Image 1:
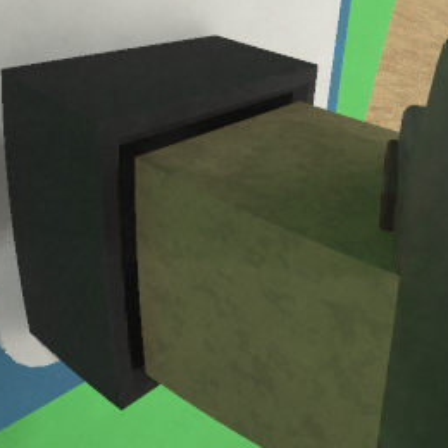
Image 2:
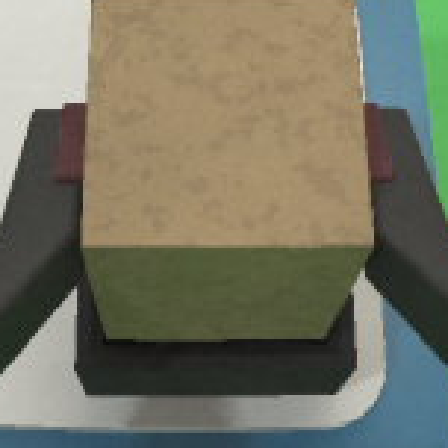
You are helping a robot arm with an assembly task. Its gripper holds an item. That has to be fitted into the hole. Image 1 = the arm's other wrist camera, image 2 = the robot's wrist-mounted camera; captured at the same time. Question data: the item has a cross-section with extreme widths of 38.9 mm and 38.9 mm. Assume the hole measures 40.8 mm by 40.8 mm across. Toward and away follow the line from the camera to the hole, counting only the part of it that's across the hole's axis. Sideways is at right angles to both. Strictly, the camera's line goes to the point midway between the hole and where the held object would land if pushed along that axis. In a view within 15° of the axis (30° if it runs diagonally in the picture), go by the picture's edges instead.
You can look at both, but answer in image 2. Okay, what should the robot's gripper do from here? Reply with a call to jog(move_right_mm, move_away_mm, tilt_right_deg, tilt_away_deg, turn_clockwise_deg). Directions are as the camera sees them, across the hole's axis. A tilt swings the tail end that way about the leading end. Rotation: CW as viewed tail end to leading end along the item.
jog(0.0, 0.3, 0, 0, 0)
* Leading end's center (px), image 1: [222, 232]
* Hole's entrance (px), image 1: [222, 231]
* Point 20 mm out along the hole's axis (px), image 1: [322, 278]
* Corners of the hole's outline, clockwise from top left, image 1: [128, 150], [302, 94], [283, 279], [140, 378]
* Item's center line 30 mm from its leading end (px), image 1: [382, 304]
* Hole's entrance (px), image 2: [214, 236]
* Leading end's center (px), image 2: [214, 238]
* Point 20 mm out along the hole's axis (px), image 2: [218, 197]
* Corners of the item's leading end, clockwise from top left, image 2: [112, 142], [313, 142], [324, 338], [106, 339]
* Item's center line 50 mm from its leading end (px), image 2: [225, 119]
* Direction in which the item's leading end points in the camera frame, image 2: [0.00, 0.47, 0.88]
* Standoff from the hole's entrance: 0 mm
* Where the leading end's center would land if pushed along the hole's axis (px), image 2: [214, 238]
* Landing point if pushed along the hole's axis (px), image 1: [221, 231]
